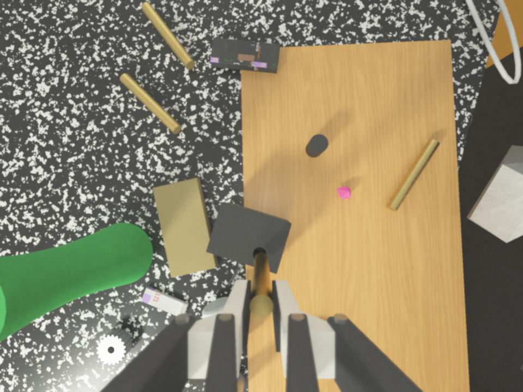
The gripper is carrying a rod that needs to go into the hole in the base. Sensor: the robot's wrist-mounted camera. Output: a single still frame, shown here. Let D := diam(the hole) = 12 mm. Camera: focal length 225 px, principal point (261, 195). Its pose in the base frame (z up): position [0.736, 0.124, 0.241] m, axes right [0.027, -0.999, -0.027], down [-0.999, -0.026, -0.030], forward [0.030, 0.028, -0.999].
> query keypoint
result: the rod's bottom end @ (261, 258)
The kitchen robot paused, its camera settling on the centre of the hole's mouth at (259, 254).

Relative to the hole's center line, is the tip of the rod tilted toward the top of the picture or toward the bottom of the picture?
up

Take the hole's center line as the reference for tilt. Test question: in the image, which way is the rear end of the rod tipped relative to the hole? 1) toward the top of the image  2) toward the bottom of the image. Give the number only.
2

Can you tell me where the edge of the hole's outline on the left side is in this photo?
(252, 254)

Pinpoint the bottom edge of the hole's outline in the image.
(259, 261)

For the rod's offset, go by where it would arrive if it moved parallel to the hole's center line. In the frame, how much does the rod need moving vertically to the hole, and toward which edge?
2 mm, toward the top edge

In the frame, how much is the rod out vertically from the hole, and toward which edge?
2 mm, toward the bottom edge

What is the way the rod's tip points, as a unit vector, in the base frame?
[0.03, 0.03, -1.00]

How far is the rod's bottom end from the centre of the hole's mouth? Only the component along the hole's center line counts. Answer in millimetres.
Hard to tell when looking along the axis: about 0 to 12 mm. A look from the side would help.

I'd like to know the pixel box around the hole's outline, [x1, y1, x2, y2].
[252, 247, 266, 261]

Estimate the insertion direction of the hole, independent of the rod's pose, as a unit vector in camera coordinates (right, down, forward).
[0.03, 0.03, 1.00]

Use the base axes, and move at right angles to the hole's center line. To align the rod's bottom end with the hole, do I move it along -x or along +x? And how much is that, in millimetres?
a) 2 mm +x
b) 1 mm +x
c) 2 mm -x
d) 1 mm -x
a

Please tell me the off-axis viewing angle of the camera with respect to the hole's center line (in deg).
13°

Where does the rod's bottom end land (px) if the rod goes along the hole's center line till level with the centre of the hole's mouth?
(261, 256)

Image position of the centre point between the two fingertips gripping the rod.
(261, 294)

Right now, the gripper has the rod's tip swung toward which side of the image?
Left

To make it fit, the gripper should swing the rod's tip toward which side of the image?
Right
